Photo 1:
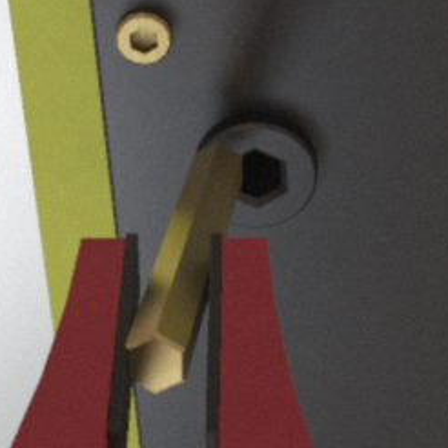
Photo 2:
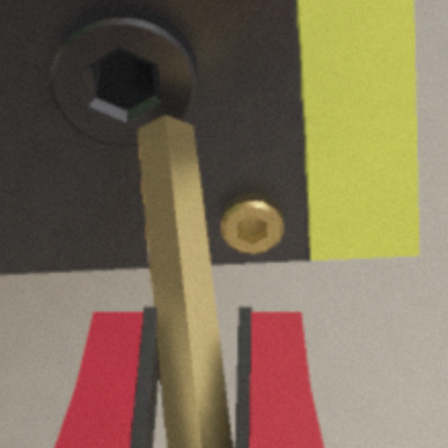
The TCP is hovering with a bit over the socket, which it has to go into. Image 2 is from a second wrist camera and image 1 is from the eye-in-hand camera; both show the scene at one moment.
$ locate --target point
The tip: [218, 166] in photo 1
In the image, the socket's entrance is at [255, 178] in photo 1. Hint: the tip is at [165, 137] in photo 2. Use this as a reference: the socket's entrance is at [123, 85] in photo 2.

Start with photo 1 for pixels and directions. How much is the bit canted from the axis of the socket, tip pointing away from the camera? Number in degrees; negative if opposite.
10
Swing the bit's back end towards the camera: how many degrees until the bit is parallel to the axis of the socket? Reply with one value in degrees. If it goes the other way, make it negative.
-10
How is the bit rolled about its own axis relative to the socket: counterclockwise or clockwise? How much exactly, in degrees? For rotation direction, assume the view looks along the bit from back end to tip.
clockwise, 3 deg
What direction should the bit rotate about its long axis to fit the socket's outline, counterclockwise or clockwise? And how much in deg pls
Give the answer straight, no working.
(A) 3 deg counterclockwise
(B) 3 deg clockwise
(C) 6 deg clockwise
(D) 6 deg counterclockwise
A
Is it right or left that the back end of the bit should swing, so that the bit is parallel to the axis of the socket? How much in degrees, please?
right, 6 deg
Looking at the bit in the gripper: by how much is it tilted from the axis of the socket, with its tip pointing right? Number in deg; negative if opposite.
6
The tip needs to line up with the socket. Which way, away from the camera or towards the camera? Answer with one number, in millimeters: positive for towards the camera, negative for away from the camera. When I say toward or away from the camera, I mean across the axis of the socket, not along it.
-3.6
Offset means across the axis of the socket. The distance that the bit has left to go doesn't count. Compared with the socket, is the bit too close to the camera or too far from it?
Too close
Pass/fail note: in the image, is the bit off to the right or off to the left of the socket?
Off to the left
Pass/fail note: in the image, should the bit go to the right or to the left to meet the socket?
To the right
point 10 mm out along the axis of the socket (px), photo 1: [256, 232]
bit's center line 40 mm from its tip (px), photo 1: [159, 350]
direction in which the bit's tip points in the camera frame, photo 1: [0.11, -0.33, 0.94]
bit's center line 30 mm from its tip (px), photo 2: [191, 379]
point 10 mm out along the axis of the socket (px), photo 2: [115, 139]
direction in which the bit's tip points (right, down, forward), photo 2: [-0.11, -0.64, 0.76]
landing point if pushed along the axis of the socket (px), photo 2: [167, 119]
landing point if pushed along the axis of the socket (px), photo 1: [219, 149]
